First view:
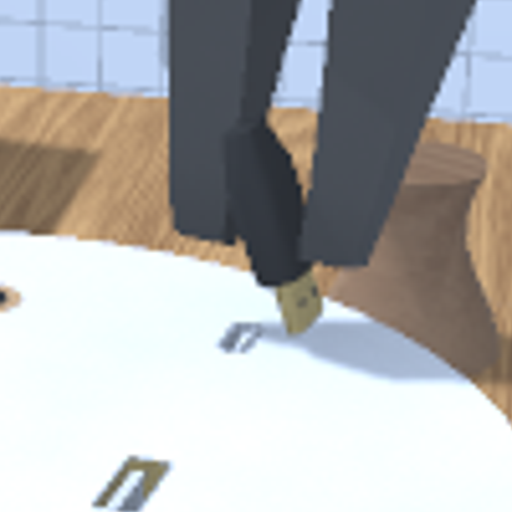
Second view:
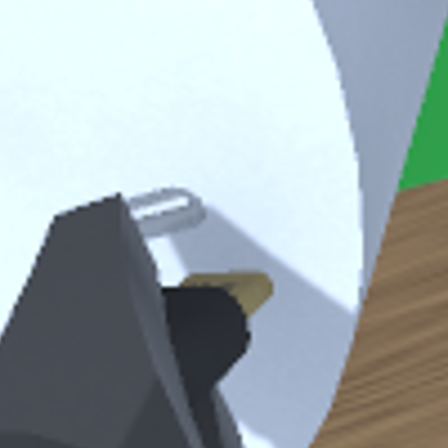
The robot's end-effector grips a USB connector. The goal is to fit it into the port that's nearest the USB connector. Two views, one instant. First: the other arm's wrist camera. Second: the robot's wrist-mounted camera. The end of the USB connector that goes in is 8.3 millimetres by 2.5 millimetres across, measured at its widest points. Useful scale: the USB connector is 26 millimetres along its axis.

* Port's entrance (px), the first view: [240, 337]
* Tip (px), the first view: [306, 322]
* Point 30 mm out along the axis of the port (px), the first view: [251, 105]
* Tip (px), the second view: [229, 285]
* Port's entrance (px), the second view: [151, 215]
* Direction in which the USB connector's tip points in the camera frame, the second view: [0.49, -0.21, 0.84]
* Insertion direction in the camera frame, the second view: [0.32, -0.51, 0.80]
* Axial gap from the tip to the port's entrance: 1.6 mm
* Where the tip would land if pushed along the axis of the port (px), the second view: [235, 271]
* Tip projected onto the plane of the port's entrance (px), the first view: [306, 334]
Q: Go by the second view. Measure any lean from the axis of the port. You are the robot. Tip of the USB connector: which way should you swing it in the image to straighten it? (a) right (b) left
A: b
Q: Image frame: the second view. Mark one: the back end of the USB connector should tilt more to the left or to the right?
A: right
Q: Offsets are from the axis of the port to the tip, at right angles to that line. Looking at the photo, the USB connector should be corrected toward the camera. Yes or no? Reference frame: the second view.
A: Yes
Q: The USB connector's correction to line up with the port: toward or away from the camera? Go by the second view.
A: Toward
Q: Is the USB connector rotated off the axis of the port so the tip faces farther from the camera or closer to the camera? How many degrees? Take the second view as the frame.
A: Farther, 12.8°
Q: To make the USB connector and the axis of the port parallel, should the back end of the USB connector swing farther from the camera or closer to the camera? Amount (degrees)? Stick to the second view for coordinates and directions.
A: Farther, 12.8°
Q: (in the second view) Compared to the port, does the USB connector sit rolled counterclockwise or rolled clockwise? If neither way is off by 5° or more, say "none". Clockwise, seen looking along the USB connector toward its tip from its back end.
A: Clockwise
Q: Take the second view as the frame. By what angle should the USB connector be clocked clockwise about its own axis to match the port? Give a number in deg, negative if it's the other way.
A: -9.3
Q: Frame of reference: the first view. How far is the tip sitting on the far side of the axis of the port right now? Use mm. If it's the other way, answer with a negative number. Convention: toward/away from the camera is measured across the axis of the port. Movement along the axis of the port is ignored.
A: 2.0
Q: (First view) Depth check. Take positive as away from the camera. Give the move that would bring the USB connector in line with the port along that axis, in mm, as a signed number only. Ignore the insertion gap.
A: -2.0
